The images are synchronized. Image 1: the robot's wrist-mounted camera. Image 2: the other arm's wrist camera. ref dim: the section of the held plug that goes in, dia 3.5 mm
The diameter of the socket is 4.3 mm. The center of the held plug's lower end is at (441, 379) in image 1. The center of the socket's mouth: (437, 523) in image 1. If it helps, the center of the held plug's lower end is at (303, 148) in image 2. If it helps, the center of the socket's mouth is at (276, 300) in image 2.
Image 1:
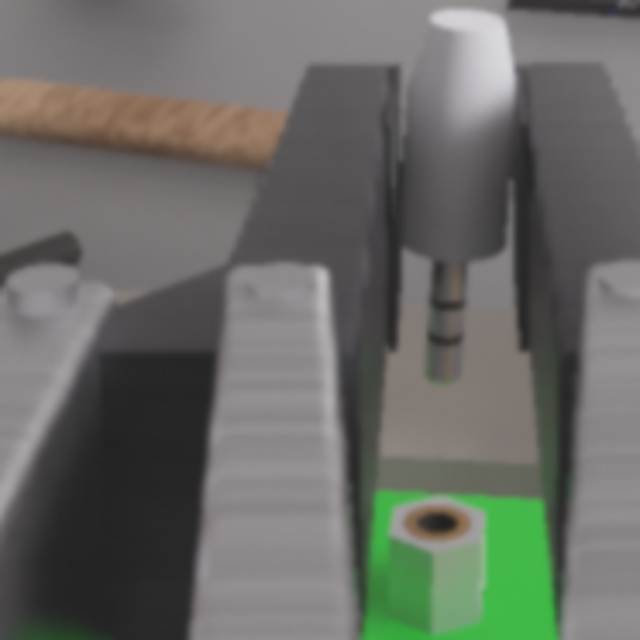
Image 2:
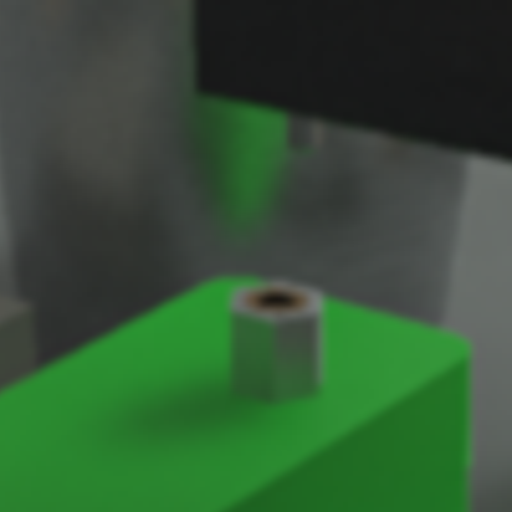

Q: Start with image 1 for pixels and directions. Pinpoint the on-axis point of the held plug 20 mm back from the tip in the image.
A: (456, 179)
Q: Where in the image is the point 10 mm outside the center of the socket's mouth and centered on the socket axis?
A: (439, 429)
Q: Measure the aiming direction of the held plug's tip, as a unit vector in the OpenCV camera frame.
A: [-0.07, 0.97, 0.21]
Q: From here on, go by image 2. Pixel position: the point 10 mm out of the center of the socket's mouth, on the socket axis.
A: (277, 206)
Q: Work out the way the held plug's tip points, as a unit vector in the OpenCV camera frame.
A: [-0.02, 0.99, 0.13]
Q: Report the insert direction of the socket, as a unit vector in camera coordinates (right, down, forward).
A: [0.00, 0.99, 0.17]
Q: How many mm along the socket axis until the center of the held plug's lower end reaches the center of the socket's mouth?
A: 16.7 mm
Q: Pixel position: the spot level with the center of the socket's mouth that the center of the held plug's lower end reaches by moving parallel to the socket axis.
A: (302, 306)
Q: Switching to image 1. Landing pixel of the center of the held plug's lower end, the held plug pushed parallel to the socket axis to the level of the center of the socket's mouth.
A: (438, 539)
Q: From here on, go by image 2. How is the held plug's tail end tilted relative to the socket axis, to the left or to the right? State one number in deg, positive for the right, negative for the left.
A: 1
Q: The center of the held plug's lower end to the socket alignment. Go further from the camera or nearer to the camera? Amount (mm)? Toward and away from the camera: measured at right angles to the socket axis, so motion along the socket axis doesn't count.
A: 1.4 mm further
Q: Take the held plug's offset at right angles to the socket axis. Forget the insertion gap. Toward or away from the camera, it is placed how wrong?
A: Too much toward the camera
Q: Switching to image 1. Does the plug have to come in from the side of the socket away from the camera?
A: No
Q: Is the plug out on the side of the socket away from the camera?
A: No
